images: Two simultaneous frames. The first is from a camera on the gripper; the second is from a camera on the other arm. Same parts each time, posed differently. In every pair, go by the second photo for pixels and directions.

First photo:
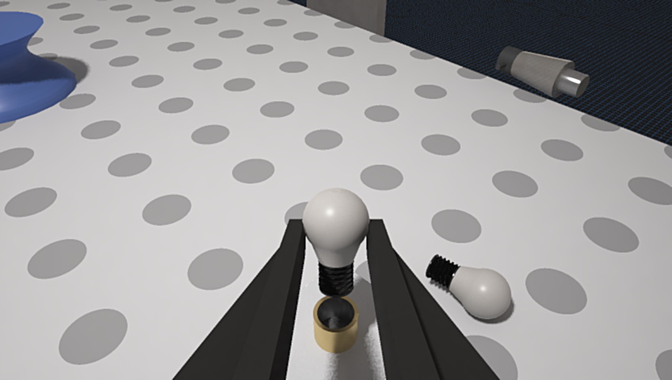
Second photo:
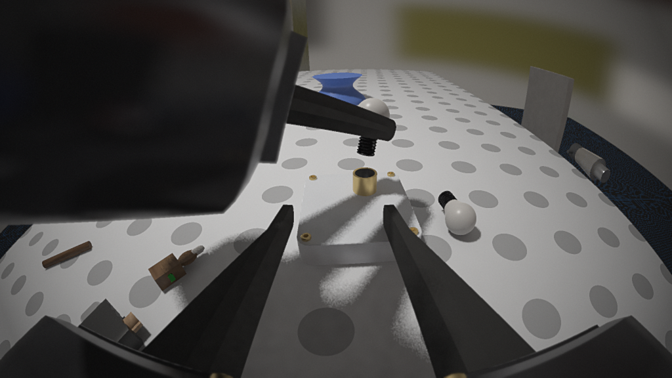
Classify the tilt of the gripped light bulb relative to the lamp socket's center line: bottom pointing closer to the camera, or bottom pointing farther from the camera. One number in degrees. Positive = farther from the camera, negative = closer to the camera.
-12

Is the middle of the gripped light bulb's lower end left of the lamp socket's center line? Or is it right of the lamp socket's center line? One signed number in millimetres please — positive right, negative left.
+0.3

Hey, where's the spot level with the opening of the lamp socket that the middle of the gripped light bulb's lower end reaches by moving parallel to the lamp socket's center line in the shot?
[365, 172]

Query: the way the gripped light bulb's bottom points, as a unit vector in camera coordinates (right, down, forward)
[-0.15, 0.92, 0.35]

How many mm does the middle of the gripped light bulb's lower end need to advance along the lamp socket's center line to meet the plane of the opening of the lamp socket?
13.4 mm

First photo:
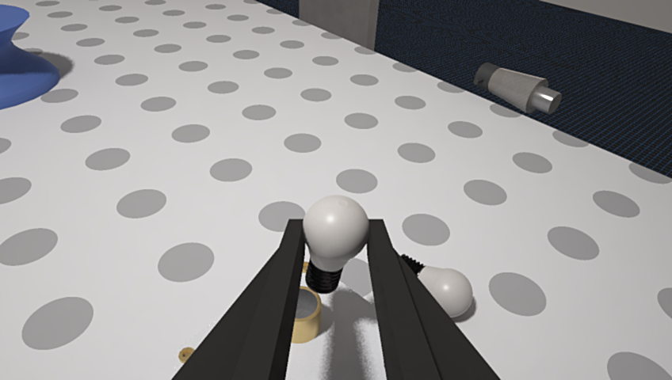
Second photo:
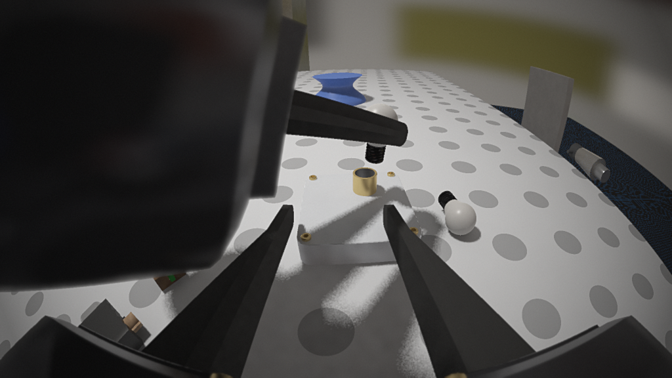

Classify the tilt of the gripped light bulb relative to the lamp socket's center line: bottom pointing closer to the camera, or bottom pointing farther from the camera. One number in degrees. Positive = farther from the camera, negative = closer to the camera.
+6

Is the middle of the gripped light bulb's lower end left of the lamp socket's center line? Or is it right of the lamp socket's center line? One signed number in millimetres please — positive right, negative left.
+5.7

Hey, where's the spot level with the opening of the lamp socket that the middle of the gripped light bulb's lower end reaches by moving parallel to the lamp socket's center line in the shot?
[373, 176]

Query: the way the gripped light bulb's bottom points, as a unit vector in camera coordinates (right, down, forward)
[-0.06, 0.79, 0.61]

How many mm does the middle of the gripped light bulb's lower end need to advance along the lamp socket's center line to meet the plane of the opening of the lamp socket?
12.5 mm
